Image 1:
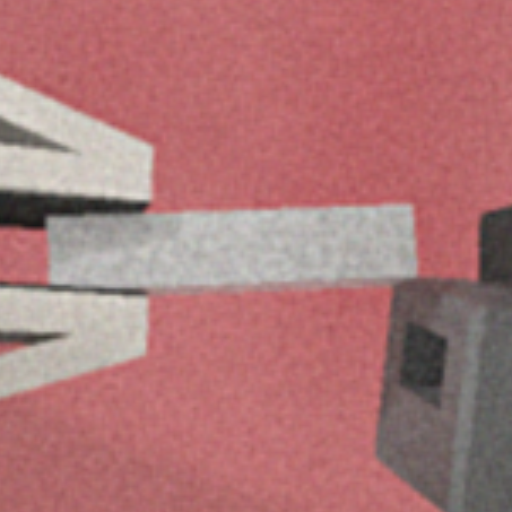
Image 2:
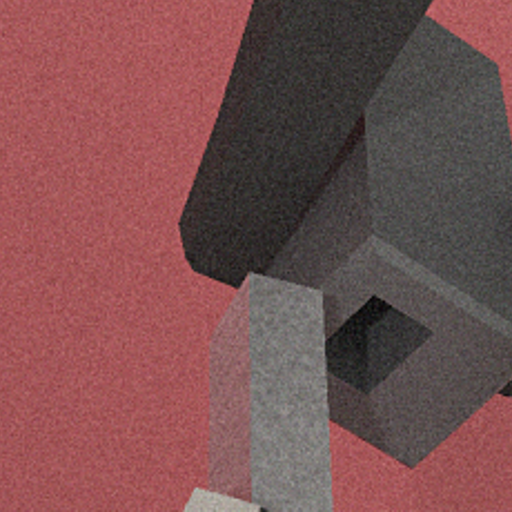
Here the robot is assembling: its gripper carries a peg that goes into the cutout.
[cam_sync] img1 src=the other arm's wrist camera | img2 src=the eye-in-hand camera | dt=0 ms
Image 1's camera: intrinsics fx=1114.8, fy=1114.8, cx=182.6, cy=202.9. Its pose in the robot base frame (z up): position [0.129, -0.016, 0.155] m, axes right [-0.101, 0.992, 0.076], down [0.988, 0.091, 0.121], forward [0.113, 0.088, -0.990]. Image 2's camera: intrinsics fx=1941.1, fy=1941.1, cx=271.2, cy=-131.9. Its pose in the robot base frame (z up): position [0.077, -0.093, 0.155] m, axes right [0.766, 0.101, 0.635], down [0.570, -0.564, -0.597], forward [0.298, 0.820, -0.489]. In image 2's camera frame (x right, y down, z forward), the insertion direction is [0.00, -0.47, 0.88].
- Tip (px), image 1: (400, 247)
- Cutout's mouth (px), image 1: (422, 362)
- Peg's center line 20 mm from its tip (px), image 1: (180, 255)
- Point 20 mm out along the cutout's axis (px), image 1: (210, 354)
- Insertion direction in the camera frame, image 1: [0.97, 0.07, 0.24]
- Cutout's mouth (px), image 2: (370, 345)
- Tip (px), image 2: (265, 314)
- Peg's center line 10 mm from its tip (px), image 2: (267, 419)
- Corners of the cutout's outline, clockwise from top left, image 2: (307, 359), (374, 294), (434, 332), (367, 395)
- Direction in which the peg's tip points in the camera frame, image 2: [-0.02, -0.60, 0.80]
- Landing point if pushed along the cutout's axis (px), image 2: (265, 289)
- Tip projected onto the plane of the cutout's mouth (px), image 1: (431, 249)

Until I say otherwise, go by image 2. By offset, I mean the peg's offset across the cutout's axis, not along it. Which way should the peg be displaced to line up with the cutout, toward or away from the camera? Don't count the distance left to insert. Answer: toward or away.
away

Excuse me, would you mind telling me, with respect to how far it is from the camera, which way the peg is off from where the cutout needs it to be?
Too near the camera

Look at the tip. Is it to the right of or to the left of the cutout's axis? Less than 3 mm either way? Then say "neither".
Left

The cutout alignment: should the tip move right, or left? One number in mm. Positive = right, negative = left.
8.4

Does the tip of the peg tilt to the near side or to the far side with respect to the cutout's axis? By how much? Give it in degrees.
9° to the near side

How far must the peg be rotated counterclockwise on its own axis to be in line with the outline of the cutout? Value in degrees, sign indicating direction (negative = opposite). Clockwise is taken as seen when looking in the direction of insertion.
-16

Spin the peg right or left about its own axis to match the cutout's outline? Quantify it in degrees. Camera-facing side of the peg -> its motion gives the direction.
16° right

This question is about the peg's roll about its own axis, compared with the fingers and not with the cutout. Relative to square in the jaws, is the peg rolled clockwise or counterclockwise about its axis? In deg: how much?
0°

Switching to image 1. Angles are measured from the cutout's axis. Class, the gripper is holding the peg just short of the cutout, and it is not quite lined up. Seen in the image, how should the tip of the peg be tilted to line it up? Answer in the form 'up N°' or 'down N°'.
down 6°
